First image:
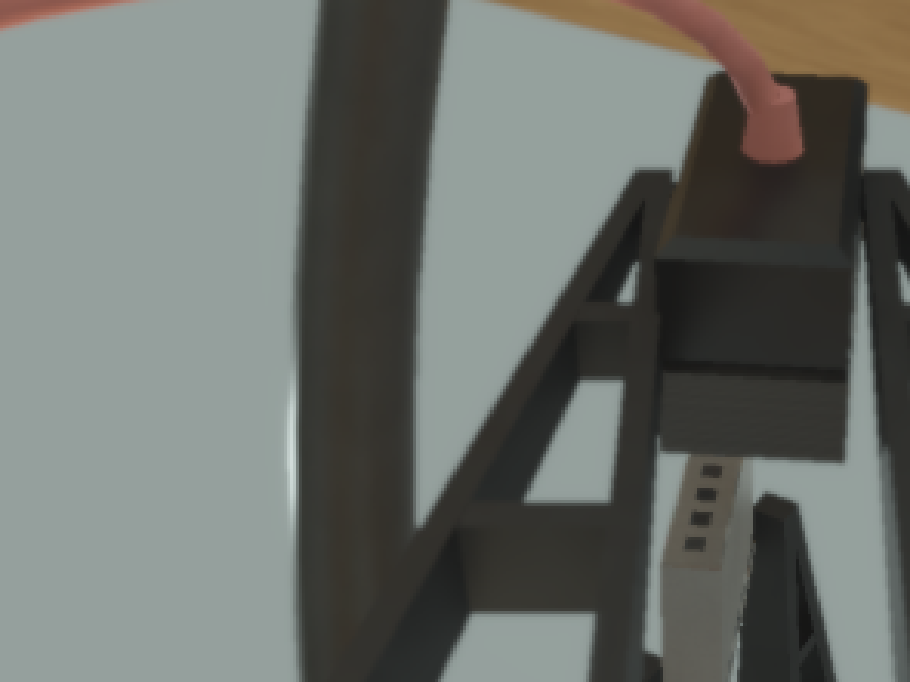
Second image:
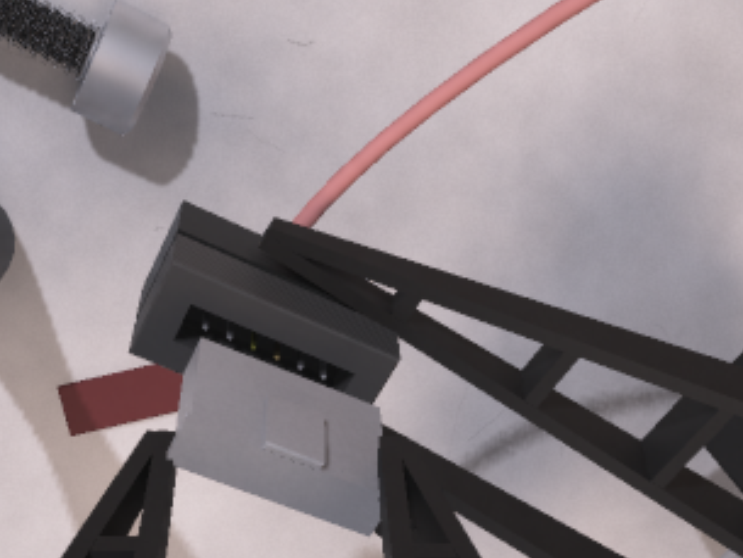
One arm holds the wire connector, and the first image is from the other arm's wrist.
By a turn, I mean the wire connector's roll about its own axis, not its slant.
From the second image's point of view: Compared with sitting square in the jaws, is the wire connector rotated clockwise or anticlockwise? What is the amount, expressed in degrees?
23 degrees clockwise
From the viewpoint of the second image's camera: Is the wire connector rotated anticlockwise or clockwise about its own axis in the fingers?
clockwise
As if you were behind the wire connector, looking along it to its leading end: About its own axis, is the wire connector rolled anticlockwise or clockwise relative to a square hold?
clockwise
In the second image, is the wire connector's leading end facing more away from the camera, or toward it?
away
